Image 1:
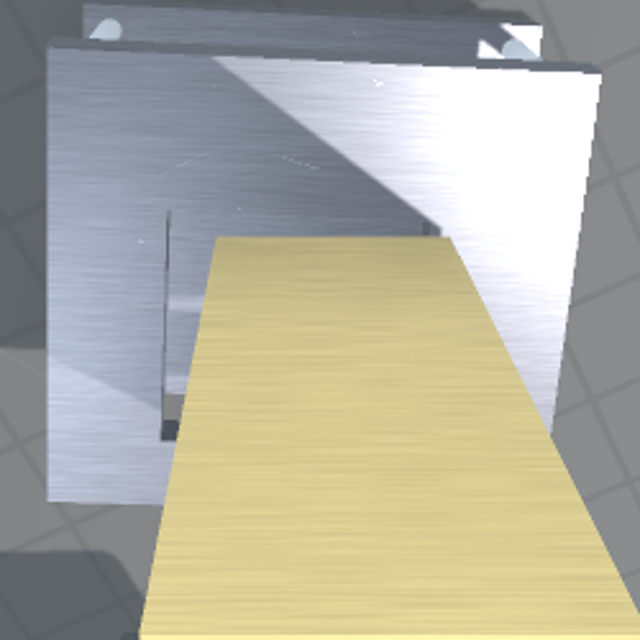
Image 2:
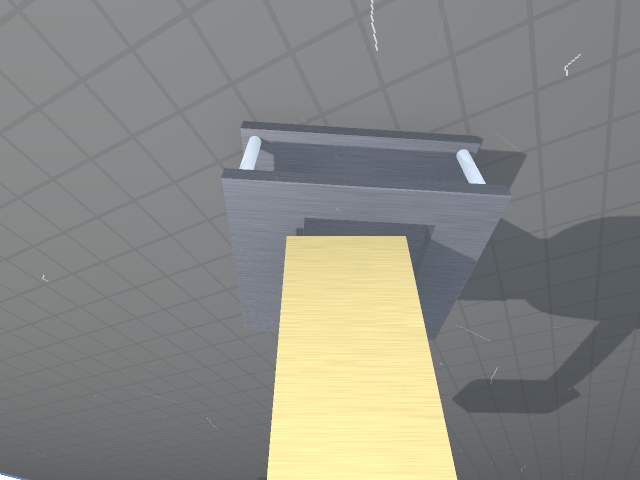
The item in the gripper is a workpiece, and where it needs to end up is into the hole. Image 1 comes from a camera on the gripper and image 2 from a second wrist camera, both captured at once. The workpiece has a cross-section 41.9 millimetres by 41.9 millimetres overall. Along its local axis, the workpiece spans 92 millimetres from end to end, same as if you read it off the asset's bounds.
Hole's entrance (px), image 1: [291, 334]
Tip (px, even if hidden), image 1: [332, 344]
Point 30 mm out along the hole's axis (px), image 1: [298, 442]
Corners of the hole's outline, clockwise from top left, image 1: [167, 210], [430, 221], [407, 449], [160, 441]
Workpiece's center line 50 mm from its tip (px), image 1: [353, 530]
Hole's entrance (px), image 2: [361, 265]
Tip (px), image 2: [343, 268]
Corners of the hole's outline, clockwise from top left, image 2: [303, 217], [435, 225], [406, 303], [301, 298]
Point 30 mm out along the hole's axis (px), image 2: [366, 330]
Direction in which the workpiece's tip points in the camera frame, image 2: [0.00, -0.75, 0.66]
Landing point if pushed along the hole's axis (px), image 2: [343, 264]
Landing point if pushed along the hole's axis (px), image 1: [331, 337]
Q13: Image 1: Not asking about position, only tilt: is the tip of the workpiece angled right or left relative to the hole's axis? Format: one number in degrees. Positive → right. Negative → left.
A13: 1
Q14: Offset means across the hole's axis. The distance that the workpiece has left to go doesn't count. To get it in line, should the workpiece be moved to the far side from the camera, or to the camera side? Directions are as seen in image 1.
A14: To the camera side, 1 mm.
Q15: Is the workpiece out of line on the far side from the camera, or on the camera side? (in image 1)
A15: On the far side from the camera, 1 mm.
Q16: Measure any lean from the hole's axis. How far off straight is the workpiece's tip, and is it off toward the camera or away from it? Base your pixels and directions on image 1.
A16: 5°, away from the camera
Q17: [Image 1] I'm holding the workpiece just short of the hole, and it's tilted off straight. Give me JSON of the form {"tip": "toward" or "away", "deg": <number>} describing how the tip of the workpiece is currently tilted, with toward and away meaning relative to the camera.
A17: {"tip": "away", "deg": 5}
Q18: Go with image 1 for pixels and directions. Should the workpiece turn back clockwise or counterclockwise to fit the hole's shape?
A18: clockwise
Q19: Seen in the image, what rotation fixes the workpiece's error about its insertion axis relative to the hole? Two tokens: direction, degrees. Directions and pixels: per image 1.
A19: clockwise 3
